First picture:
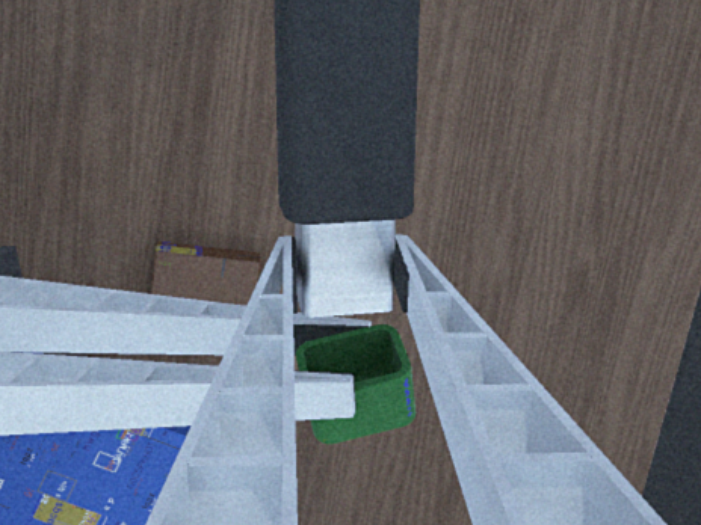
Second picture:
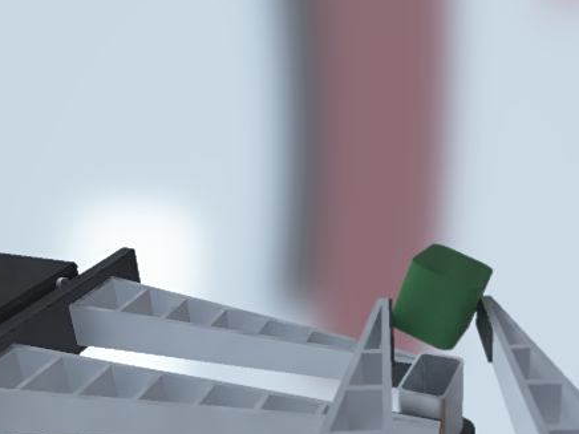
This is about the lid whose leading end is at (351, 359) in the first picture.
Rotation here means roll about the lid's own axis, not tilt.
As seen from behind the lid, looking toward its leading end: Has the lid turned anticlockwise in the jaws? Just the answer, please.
No
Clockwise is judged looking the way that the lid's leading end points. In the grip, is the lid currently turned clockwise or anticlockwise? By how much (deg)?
22° clockwise
